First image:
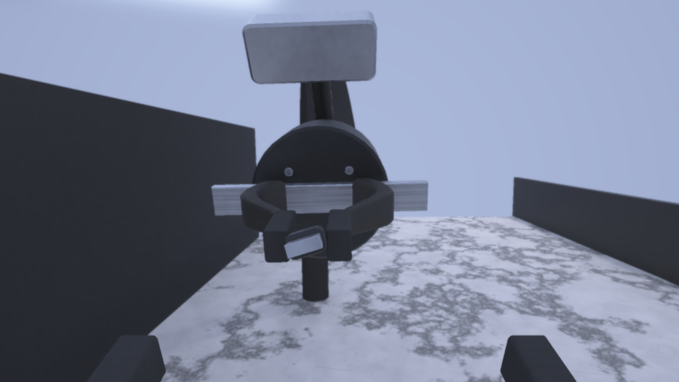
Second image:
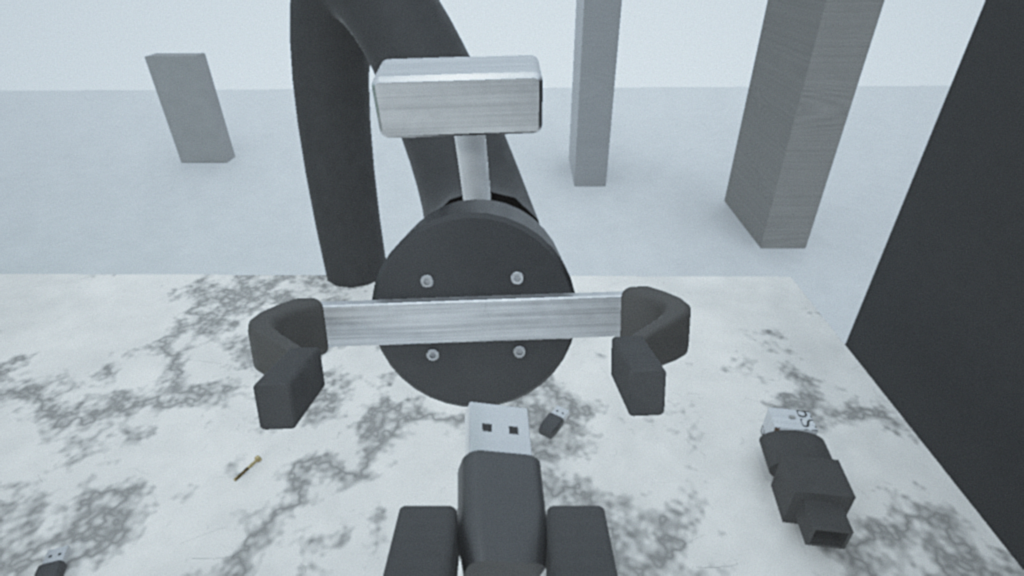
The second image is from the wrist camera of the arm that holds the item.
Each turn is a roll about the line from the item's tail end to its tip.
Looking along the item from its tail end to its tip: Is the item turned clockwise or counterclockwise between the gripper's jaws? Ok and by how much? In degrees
clockwise, 16°
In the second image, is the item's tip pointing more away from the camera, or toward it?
away
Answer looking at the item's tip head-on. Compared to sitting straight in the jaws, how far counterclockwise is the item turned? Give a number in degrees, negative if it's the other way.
+16
